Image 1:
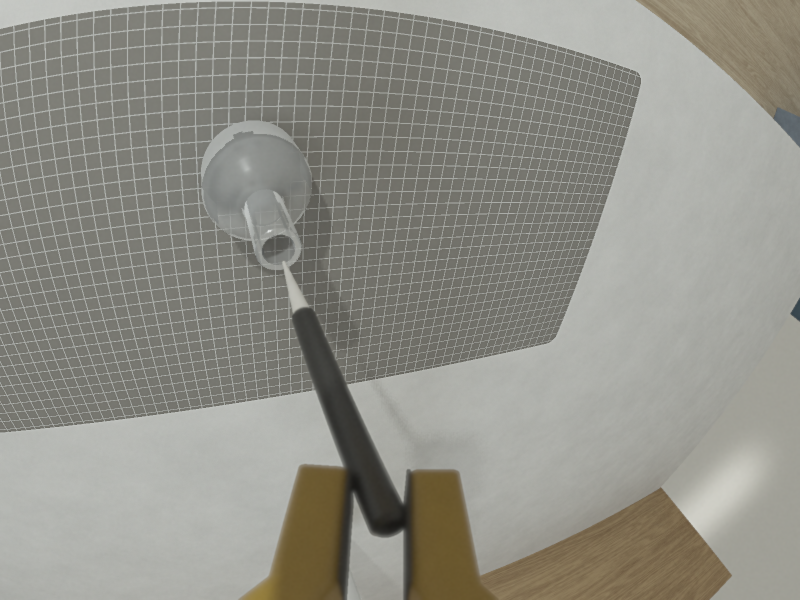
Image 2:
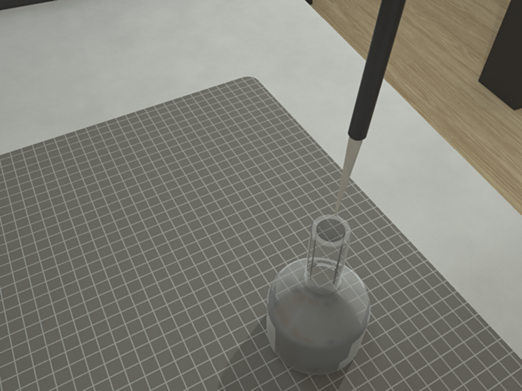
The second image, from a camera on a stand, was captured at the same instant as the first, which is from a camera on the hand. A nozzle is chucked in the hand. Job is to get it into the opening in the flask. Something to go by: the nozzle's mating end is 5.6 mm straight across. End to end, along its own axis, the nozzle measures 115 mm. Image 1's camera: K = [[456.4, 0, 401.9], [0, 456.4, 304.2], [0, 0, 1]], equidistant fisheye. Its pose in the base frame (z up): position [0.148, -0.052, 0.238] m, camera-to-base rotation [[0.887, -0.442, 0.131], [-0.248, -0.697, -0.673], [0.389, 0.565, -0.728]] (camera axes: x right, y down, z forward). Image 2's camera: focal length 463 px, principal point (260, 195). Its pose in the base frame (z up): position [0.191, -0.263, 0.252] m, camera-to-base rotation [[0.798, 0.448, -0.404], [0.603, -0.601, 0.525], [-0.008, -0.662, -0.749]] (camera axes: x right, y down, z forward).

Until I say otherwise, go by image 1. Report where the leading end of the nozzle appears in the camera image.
(283, 262)
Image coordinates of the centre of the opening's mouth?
(278, 249)
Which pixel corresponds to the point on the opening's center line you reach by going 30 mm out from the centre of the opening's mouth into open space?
(293, 291)
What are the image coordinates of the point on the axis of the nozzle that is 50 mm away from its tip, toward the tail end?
(309, 331)
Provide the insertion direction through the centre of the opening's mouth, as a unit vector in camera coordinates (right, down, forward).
[-0.39, -0.57, 0.73]
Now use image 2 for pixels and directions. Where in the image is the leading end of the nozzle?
(335, 213)
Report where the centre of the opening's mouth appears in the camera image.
(330, 230)
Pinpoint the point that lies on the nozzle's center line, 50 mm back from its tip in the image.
(361, 116)
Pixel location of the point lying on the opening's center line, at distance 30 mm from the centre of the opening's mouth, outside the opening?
(338, 185)
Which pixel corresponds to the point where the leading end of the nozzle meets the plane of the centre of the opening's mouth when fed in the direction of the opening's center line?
(332, 229)
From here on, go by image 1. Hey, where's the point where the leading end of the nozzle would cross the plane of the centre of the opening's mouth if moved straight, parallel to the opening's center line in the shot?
(278, 247)
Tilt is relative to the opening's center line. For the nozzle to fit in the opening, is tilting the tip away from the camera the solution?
No
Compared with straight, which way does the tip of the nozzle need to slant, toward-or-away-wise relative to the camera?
Toward the camera
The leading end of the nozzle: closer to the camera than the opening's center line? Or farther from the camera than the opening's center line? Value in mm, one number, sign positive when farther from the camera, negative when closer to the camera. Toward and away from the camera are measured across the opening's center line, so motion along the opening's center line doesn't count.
-1
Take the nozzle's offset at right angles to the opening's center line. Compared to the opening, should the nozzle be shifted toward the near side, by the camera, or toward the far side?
Toward the far side, 1 mm.
